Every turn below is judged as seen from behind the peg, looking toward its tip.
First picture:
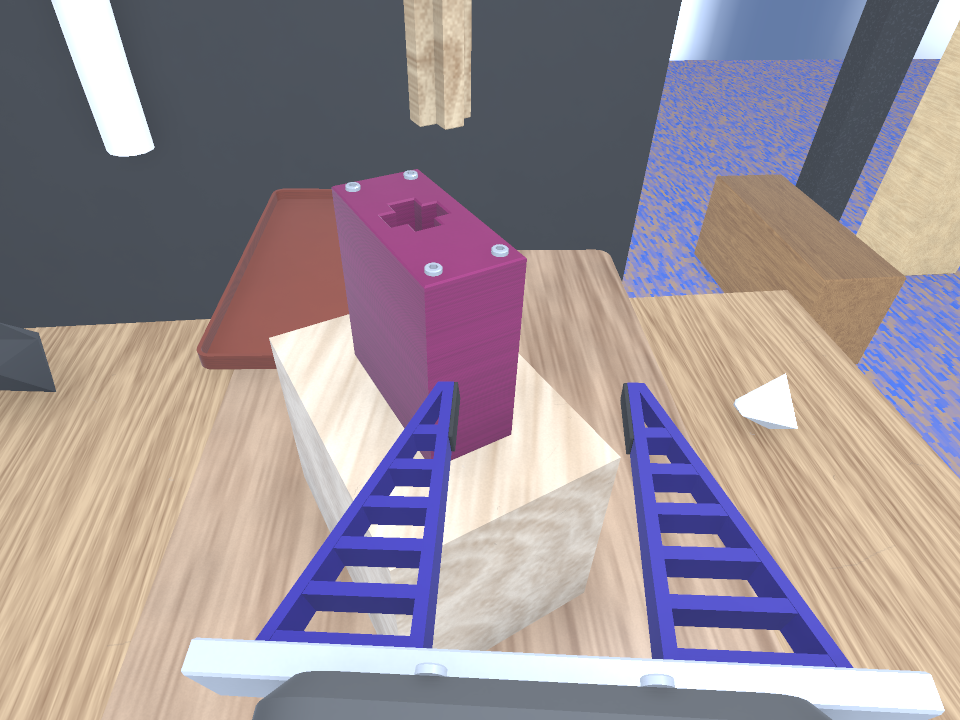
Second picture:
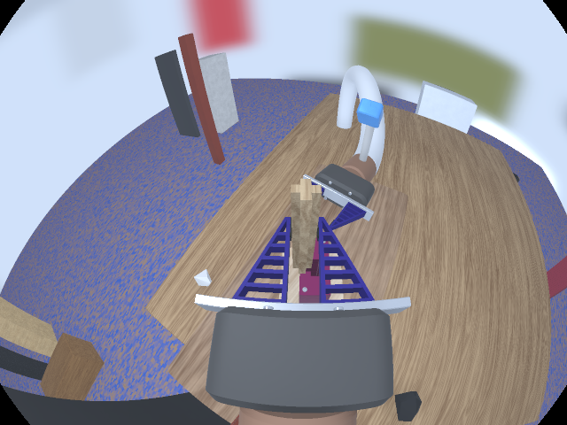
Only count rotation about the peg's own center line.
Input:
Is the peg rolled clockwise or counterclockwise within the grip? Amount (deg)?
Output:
0°

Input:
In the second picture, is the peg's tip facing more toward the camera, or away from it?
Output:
Away
